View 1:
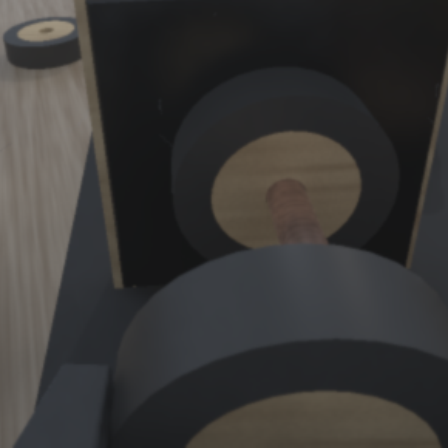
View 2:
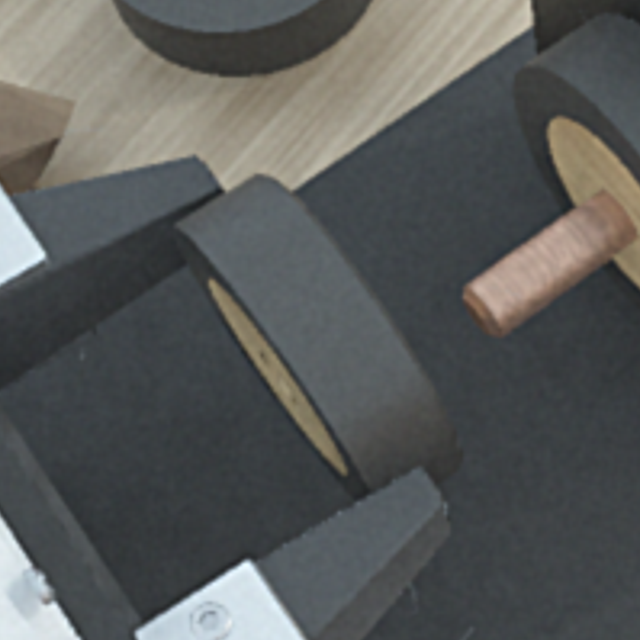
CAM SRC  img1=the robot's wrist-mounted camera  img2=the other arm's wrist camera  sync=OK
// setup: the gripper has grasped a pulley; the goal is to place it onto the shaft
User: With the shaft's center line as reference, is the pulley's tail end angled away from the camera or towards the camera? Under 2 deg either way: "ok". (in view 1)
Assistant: ok

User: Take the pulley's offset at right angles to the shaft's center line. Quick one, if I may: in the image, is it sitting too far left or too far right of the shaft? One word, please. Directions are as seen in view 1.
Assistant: left

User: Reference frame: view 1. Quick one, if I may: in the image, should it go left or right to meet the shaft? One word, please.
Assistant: right

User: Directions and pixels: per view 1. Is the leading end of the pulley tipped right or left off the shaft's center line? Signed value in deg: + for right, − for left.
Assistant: 1.3

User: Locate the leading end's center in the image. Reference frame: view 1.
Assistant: [284, 367]

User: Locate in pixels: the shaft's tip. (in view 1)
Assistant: [320, 292]

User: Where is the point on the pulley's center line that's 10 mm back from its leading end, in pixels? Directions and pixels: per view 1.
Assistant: [299, 440]

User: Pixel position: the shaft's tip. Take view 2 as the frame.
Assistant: [476, 317]

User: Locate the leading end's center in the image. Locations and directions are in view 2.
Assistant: [362, 322]

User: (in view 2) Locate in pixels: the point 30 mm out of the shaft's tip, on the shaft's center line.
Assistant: [301, 442]

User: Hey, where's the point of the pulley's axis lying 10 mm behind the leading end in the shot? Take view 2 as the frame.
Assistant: [303, 361]

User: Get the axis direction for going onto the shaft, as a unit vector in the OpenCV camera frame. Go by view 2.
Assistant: [0.77, -0.60, 0.22]

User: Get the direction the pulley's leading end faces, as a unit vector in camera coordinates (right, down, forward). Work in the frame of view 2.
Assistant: [0.79, -0.57, 0.23]

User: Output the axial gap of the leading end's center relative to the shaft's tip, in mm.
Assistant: 12.9 mm

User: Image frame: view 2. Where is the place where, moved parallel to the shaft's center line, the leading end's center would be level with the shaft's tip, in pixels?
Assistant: [436, 270]

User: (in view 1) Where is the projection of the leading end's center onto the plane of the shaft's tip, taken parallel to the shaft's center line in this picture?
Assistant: [267, 294]

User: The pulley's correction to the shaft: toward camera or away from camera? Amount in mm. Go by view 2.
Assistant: Toward camera, 3.6 mm.

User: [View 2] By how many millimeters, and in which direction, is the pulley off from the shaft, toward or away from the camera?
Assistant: 3.6 mm away from the camera
